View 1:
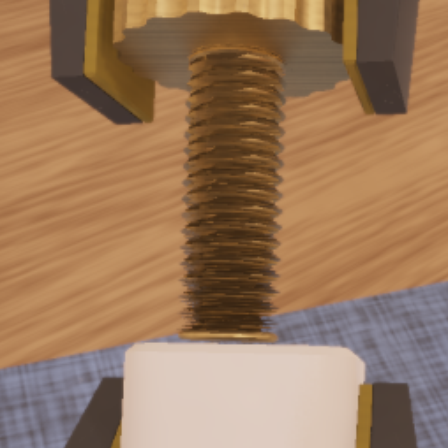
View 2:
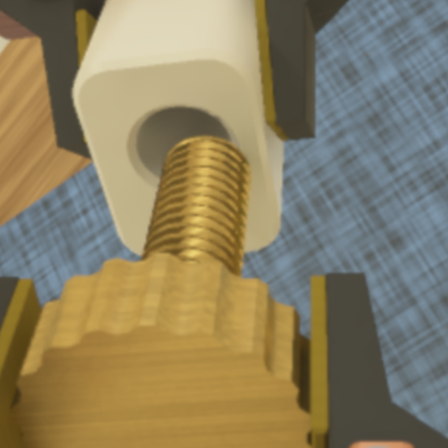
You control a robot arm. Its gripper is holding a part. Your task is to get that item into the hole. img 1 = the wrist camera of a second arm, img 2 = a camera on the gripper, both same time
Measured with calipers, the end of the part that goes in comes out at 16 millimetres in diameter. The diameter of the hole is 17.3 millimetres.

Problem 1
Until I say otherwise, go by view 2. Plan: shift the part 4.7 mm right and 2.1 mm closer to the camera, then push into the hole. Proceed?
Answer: Not yet. That move goes the wrong way. Shift the part 4.7 mm left and 2.1 mm closer to the camera. Then guide it straight in.
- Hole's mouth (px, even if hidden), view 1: (247, 350)
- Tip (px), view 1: (227, 340)
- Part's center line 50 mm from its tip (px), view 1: (238, 28)
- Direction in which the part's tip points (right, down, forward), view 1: [-0.02, 1.00, -0.08]
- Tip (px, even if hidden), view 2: (207, 170)
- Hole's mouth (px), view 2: (183, 151)
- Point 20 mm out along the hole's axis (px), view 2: (169, 226)
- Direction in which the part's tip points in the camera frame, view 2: [0.06, -0.59, 0.81]
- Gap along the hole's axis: 1.5 mm
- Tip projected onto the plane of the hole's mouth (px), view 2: (208, 165)
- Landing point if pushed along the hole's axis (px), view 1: (227, 350)
